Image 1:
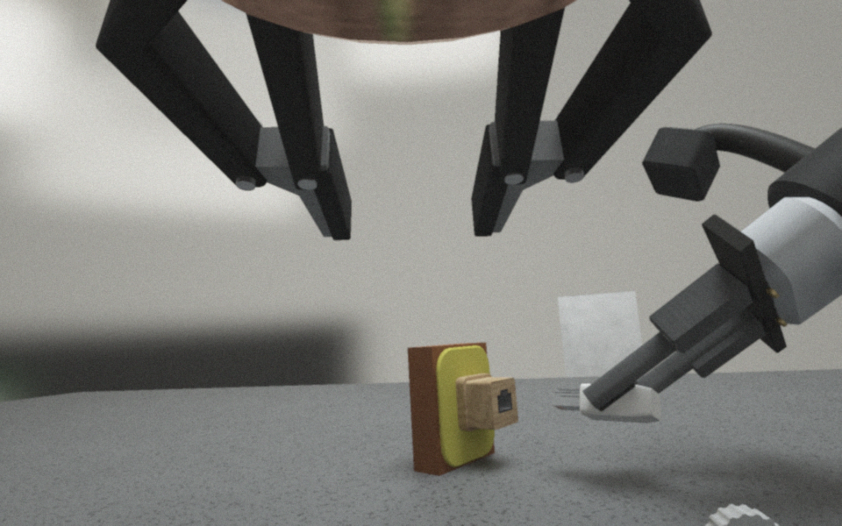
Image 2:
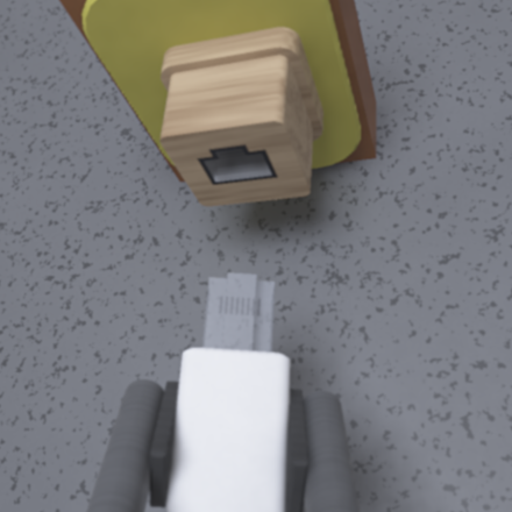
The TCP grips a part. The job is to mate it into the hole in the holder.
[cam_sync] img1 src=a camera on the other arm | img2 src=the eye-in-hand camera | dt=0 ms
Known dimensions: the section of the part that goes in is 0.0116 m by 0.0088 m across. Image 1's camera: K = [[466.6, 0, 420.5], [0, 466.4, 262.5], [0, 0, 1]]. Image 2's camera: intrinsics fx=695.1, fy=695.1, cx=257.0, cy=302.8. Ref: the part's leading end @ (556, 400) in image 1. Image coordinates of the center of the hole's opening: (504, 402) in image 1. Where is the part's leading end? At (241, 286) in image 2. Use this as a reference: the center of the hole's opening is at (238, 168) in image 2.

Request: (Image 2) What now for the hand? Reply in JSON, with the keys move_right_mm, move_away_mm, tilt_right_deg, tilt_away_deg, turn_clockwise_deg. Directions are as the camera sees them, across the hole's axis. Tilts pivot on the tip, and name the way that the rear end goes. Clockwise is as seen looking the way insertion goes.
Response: {"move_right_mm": -2.9, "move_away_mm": 2.8, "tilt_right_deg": -1, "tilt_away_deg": 1, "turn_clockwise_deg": -20}
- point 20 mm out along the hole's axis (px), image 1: (539, 404)
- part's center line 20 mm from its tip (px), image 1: (596, 402)
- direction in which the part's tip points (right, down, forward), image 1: [-0.77, 0.15, 0.62]
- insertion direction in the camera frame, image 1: [-0.75, 0.15, 0.64]
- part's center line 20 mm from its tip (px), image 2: (234, 392)
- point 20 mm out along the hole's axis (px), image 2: (228, 254)
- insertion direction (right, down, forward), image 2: [0.08, -0.90, 0.43]
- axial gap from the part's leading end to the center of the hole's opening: 28.0 mm
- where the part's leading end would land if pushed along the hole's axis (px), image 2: (253, 161)
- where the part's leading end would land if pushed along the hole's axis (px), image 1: (508, 398)
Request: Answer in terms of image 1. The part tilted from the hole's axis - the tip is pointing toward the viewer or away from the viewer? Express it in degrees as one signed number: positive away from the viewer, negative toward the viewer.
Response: -1
